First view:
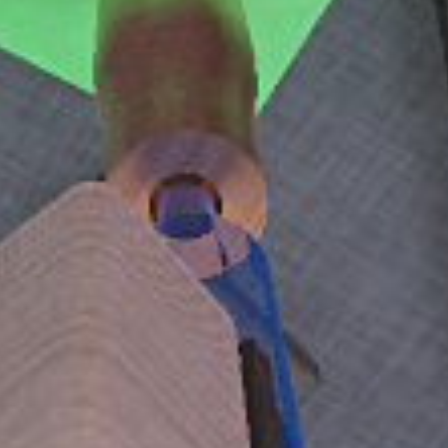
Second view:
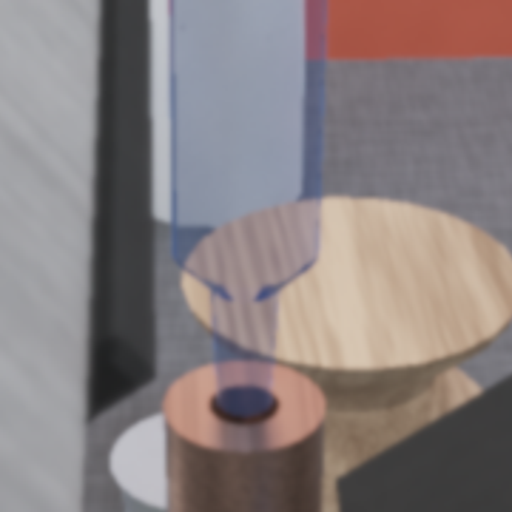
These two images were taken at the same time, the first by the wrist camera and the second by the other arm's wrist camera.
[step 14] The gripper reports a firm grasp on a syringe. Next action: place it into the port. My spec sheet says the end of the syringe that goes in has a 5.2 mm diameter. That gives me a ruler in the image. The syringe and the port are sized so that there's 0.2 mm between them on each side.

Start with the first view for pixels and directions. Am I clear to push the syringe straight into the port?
Yes. It's lined up and straight, so guide it straight in.
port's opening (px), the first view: (185, 206)
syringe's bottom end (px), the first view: (185, 208)
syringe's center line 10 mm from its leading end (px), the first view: (190, 264)
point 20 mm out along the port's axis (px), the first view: (194, 325)
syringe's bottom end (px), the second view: (244, 400)
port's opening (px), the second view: (244, 404)
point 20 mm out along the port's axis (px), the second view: (243, 174)
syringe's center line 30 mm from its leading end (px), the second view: (247, 41)
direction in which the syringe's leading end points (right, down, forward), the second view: [0.02, 0.87, 0.50]
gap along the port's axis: 0.4 mm
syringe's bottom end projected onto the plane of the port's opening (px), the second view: (244, 404)
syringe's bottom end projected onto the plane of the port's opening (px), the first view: (185, 206)
